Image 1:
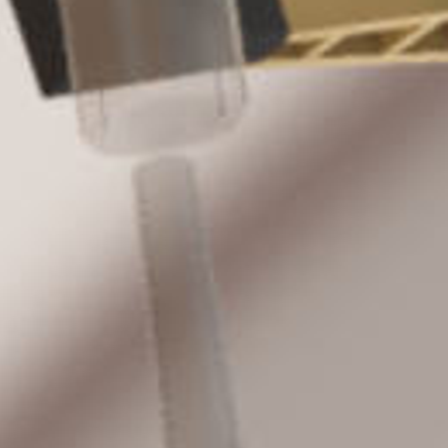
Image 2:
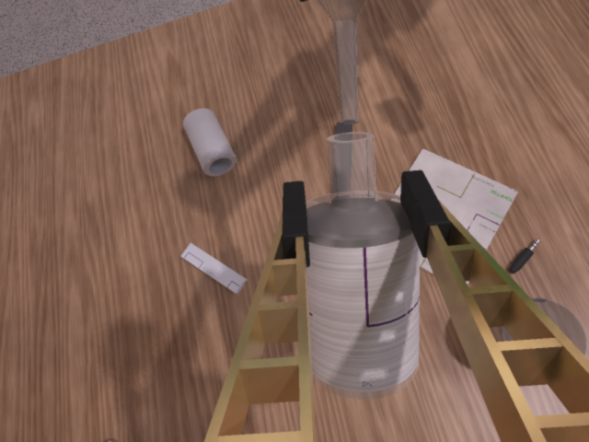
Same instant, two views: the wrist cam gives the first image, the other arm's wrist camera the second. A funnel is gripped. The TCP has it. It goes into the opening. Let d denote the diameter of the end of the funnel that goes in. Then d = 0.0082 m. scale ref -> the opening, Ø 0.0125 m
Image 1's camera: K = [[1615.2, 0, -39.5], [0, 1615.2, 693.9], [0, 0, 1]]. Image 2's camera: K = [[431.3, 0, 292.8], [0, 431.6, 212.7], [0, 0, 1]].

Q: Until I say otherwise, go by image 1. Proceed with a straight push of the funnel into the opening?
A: Yes. It's lined up and straight, so push it straight in.
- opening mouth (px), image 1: (164, 123)
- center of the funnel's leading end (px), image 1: (162, 167)
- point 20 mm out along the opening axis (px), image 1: (190, 310)
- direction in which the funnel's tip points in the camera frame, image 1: [-0.14, -0.99, 0.06]
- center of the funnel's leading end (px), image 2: (349, 123)
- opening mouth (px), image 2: (349, 136)
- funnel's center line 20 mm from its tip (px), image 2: (346, 66)
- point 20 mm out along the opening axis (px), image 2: (347, 81)
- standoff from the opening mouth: 4.9 mm
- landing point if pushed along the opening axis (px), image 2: (350, 136)
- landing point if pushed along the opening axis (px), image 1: (155, 121)

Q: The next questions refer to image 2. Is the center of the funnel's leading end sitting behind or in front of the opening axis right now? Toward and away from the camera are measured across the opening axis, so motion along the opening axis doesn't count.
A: behind

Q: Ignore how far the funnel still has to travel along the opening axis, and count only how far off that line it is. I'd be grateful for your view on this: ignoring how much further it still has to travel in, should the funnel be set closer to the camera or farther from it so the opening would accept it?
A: closer

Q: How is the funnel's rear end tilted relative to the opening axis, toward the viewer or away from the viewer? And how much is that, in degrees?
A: 0 degrees
